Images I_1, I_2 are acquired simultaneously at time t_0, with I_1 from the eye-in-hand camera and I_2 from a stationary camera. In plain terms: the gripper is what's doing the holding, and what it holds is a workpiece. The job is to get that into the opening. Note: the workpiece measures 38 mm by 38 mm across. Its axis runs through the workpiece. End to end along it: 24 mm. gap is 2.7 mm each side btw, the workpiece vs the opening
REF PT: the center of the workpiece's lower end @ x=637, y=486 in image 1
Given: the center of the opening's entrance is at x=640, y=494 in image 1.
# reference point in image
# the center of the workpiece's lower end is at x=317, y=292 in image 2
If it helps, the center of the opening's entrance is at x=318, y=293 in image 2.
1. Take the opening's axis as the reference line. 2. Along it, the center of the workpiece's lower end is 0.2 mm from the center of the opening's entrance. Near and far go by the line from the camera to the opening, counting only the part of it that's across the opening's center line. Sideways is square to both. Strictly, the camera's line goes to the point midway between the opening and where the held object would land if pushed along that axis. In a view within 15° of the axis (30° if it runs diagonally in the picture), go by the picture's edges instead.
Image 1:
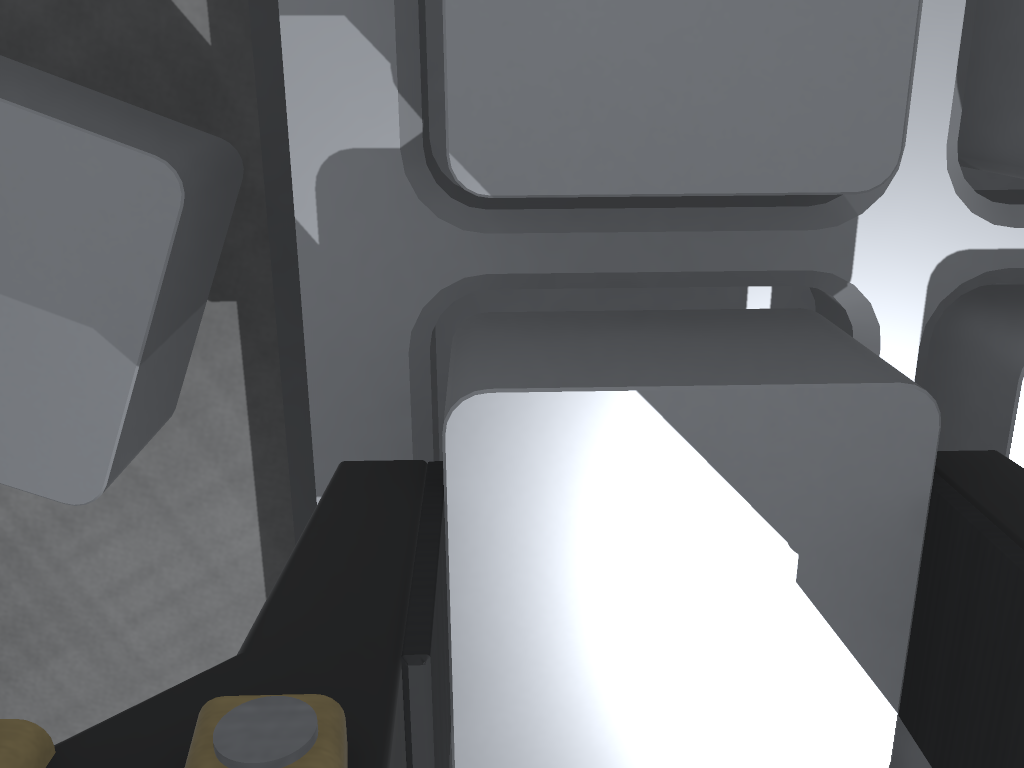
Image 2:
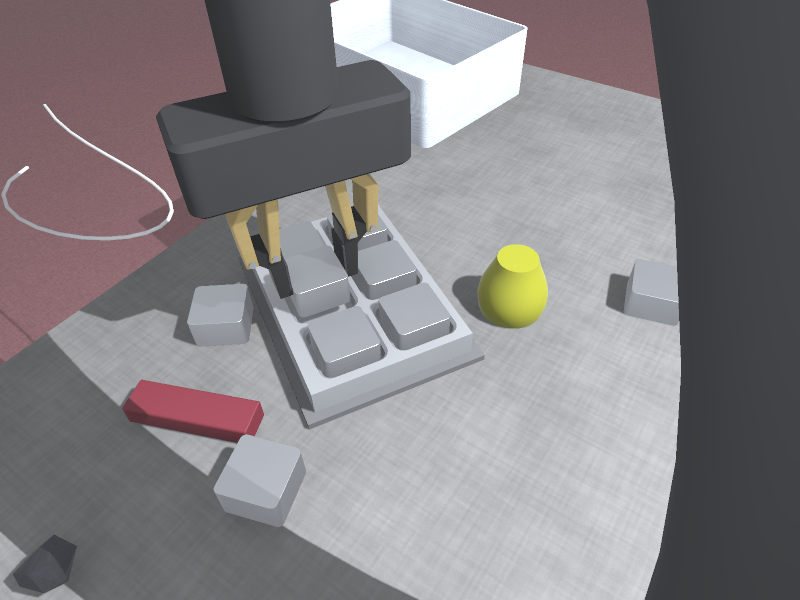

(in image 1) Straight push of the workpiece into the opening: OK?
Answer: Yes. It's lined up and straight, so slide it straight in.

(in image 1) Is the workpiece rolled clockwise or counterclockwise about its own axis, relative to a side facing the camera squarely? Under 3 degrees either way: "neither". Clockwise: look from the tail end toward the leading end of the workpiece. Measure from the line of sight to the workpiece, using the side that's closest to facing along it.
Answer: Clockwise

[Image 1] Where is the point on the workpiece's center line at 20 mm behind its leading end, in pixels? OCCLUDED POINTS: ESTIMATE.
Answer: x=674, y=585

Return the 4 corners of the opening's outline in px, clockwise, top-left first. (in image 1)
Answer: x=426, y=294, x=867, y=289, x=824, y=665, x=439, y=674

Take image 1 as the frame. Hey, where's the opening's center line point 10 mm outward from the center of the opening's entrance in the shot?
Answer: x=656, y=538

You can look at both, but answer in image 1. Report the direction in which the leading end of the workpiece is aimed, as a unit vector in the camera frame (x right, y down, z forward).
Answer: [-0.03, -0.31, 0.95]

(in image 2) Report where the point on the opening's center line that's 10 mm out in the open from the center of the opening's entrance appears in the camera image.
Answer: x=316, y=283

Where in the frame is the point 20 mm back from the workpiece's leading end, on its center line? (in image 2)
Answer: x=314, y=272

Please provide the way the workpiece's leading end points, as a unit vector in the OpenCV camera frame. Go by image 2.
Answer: [0.02, 0.69, 0.72]

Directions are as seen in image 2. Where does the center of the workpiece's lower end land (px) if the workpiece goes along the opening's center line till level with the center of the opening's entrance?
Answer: x=317, y=292

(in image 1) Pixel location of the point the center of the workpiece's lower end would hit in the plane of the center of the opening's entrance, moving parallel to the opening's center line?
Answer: x=636, y=485

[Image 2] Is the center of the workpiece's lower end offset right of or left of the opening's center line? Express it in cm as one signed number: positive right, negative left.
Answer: -0.06

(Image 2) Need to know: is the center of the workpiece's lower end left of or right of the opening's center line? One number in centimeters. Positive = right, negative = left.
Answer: -0.06
